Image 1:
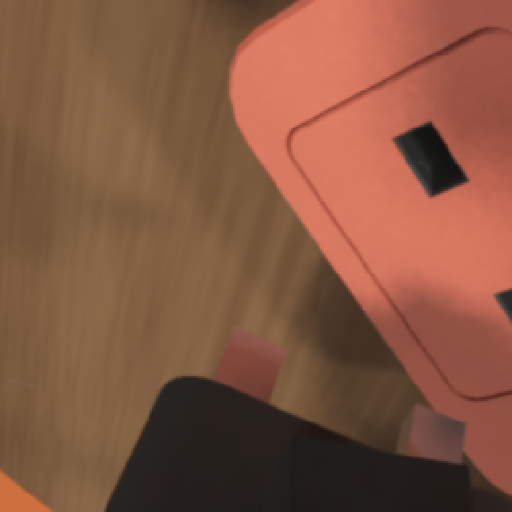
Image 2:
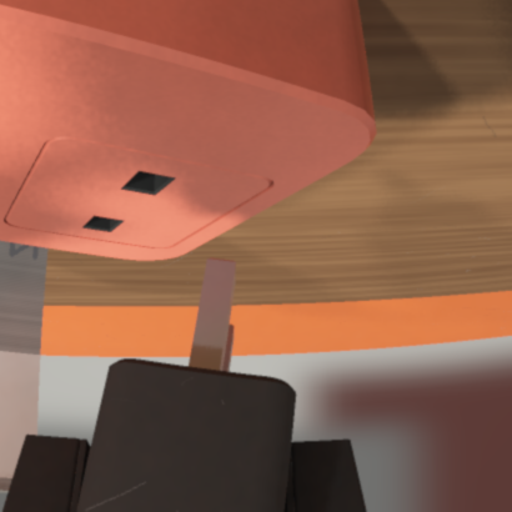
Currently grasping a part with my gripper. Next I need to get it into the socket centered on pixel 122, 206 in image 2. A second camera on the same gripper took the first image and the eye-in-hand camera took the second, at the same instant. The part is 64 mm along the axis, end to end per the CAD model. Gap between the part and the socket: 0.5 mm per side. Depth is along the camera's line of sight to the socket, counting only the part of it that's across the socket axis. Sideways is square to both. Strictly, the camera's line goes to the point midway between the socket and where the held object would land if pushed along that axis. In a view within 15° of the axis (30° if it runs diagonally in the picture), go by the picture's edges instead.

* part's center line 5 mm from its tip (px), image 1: (338, 415)
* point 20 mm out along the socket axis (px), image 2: (117, 328)
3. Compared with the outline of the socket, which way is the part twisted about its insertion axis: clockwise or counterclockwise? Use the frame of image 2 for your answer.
It's twisted counterclockwise.
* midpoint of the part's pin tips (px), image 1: (346, 384)
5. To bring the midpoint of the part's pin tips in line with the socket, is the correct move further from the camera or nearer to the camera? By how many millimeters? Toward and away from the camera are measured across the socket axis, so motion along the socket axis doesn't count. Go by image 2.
nearer, 1.7 mm
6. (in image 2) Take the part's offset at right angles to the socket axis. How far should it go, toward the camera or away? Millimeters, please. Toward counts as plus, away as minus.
+1.7 mm
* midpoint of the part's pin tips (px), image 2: (222, 301)
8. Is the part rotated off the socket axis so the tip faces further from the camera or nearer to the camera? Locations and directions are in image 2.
further
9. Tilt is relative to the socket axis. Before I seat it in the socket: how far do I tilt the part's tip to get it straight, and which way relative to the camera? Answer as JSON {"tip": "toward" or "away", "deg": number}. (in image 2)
{"tip": "toward", "deg": 14.5}
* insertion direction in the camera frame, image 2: [0.00, -0.93, 0.37]
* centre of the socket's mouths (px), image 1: (482, 239)
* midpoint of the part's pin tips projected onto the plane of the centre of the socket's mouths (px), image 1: (401, 307)
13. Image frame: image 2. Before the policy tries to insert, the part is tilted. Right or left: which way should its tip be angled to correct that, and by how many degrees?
Left, 9.3 degrees
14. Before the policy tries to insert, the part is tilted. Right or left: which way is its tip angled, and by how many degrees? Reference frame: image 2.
Right, 9.3 degrees
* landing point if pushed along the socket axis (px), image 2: (222, 212)
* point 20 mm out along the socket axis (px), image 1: (409, 349)
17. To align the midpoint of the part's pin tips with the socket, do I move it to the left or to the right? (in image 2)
left
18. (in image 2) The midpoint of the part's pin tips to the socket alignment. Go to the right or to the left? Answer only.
left
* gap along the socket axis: 15.1 mm
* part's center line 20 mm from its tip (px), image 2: (203, 422)
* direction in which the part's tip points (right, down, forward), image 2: [0.14, -0.79, 0.60]
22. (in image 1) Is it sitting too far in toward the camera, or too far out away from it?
Too far out away from it
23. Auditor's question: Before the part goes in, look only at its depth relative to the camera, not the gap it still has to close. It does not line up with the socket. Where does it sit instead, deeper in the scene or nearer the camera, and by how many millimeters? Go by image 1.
Deeper in the scene, 16.2 mm
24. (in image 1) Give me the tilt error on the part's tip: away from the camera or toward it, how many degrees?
Away from the camera, 8.1°
